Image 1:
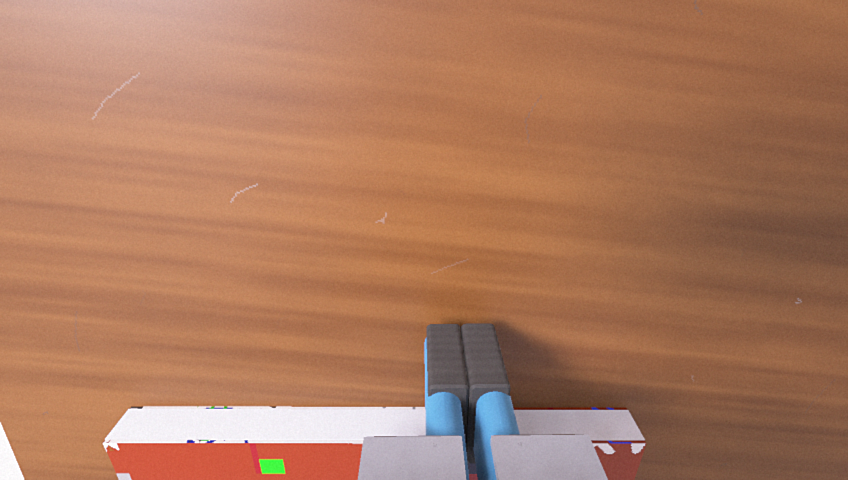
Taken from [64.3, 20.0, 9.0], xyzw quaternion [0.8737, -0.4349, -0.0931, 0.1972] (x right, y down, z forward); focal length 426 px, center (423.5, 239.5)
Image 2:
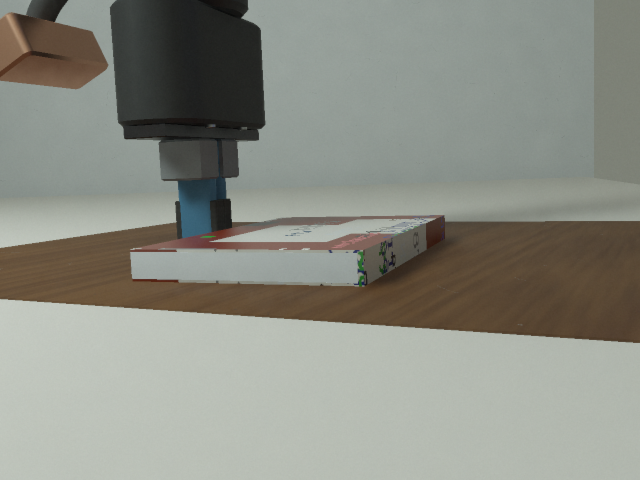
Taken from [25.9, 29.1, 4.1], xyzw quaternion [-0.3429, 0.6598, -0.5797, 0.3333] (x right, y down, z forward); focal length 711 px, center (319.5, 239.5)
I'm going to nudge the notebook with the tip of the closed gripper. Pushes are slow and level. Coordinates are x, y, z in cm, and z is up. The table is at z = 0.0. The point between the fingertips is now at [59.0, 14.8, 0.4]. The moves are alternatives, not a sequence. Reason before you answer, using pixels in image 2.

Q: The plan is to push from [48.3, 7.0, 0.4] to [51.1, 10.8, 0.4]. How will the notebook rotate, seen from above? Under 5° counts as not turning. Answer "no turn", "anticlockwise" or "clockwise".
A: Center of mass: [312, 243]
Path: [470, 241] to [361, 245]
The line of the push goes through the center of mass.
That leaves almost no lever to turn it.
Answer: no turn

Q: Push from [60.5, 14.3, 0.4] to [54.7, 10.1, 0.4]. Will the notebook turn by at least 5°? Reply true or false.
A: Center of mass: [312, 243]
Path: [200, 238] to [330, 238]
Looking along the push, its line passes 3.4 cm left of the center of mass.
Pushing on the left turns it clockwise.
Answer: true

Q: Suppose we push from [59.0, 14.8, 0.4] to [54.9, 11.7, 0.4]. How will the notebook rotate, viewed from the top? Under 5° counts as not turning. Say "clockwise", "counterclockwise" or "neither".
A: Center of mass: [312, 243]
Path: [205, 241] to [299, 241]
Looking along the push, its line passes 2.2 cm left of the center of mass.
Pushing on the left turns it clockwise.
Answer: clockwise

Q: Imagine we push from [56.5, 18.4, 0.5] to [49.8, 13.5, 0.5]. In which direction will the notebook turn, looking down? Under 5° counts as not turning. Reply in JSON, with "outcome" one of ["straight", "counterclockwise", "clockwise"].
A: Center of mass: [312, 243]
Path: [152, 251] to [327, 251]
Looking along the push, its line passes 2.3 cm right of the center of mass.
Pushing on the right turns it counterclockwise.
Answer: {"outcome": "counterclockwise"}

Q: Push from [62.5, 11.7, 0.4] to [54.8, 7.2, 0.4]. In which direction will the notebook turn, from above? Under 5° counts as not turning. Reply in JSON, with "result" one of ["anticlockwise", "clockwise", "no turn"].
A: Center of mass: [312, 243]
Path: [229, 232] to [376, 233]
Looking along the push, its line passes 5.9 cm left of the center of mass.
Pushing on the left turns it clockwise.
Answer: {"result": "clockwise"}
